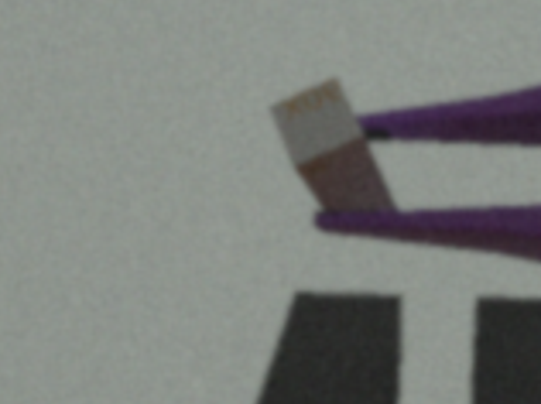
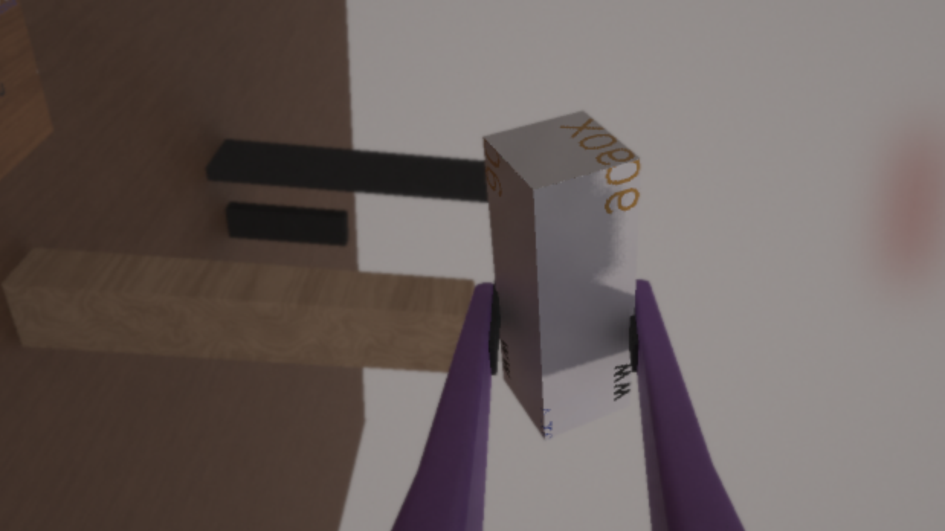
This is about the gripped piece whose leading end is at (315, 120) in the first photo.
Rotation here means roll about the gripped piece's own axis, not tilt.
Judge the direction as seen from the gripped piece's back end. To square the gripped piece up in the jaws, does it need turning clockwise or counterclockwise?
counterclockwise
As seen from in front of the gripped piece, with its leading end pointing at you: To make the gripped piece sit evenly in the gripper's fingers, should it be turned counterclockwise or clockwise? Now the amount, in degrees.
clockwise, 27.2°
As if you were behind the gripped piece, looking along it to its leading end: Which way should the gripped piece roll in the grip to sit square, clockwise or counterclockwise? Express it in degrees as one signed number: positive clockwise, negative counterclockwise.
-27.2
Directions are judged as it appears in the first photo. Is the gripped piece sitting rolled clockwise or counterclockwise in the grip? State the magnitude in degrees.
counterclockwise, 27.2°
